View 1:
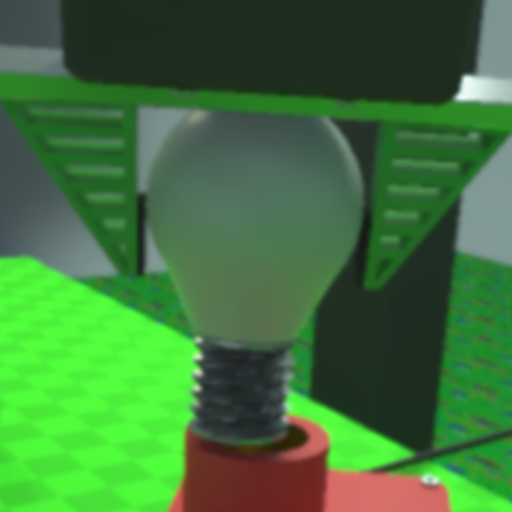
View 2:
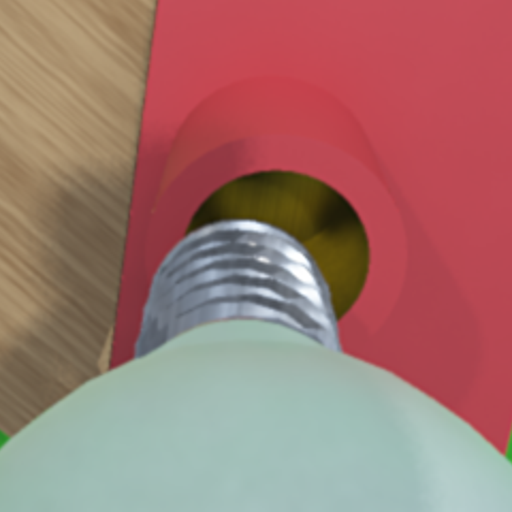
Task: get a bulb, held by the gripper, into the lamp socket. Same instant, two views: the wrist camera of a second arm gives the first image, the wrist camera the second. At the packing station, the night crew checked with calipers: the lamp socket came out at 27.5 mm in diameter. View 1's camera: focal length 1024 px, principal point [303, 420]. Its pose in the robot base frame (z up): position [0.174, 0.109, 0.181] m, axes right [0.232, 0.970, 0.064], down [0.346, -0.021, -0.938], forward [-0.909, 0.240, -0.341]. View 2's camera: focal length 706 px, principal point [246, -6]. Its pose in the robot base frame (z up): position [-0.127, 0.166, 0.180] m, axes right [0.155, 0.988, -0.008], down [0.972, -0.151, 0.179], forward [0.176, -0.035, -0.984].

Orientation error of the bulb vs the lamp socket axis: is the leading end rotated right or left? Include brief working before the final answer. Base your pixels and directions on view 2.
Leading end at [238, 300]
30 mm back along its center line: [241, 462]
If it were straight, that would be at [232, 479]
The difference has a component of 9.3 px right
At about 9.87 px/mm, that's 9.3 / 9.87 = 0.9 mm
Its rear end leans asin(0.9 / 30) = 2° that way, so its leading end points left
=> Left

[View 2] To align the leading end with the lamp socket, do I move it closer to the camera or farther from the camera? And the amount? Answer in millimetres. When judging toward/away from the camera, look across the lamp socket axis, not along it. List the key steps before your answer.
View 2: leading end at [238, 300], lamp socket at [275, 258]
View 1: leading end at [237, 430], lamp socket at [257, 434]
Let g be the gap along the axis, d the offset away from view 2's camera, and s the offset to the right in view 2
s ≈ -5.5 mm
In view 2 it looks 5.4 mm out along the axis: 0.51 g + 0.86 d + 0.04 s = 5.4
In view 1 it looks 0.5 mm out along the axis: 0.93 g - 0.36 d + 0.02 s = 0.5
Solving: g = 2.6 mm, d = 5.0 mm
=> 5.0 mm closer

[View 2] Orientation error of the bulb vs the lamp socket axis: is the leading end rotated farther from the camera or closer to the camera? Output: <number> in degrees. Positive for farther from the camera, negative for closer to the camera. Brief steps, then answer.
If it were straight, the bulb would be seen about 34° from end-on
It's seen about 30° from end-on
Its rear end leans 34 - 30 = 4° closer to the camera, so its leading end points farther from the camera
=> 4
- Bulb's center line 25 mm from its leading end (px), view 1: [244, 335]
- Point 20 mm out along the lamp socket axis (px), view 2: [281, 351]
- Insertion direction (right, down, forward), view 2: [0.01, -0.18, 0.98]
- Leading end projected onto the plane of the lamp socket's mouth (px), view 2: [238, 289]
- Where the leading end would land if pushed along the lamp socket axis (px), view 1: [237, 440]

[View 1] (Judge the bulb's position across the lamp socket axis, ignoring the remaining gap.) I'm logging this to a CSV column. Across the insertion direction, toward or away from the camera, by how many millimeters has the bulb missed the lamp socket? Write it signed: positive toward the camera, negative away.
5.3

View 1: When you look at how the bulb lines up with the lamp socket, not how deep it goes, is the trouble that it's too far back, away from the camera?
No
